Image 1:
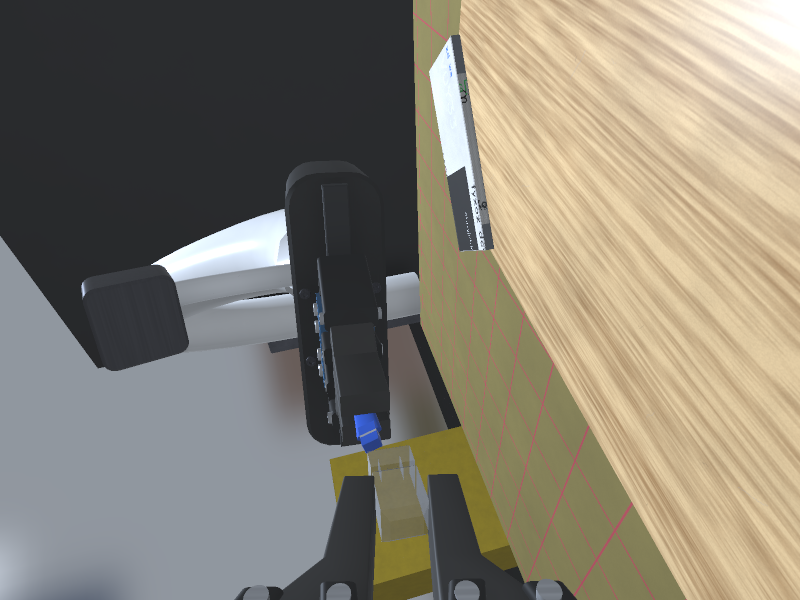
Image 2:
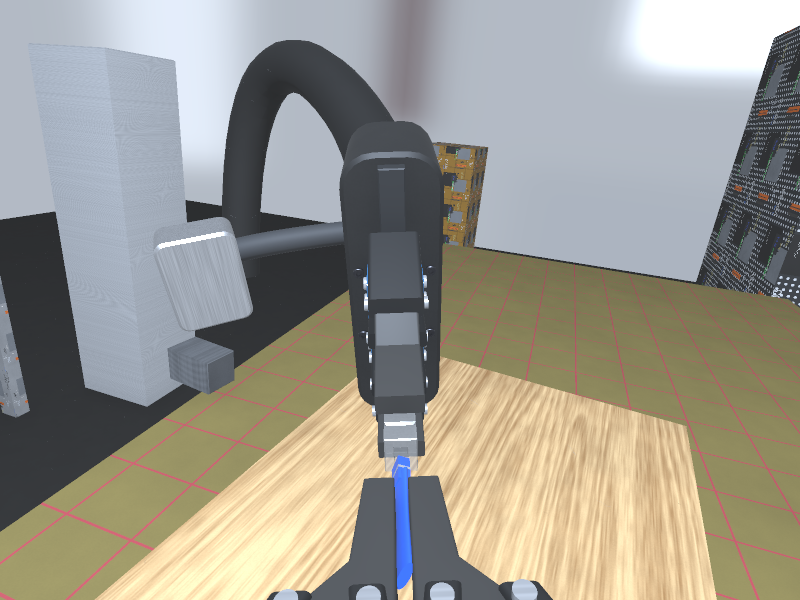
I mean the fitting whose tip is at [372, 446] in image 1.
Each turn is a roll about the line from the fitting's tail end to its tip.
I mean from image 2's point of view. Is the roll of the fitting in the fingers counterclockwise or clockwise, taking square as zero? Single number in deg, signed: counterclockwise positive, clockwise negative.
-21
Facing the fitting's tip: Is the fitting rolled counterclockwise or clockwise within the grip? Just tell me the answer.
Counterclockwise
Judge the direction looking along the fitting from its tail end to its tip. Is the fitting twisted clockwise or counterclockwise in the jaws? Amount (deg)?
Clockwise, 21°
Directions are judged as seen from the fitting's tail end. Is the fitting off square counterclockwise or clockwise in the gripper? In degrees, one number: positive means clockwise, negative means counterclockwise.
21
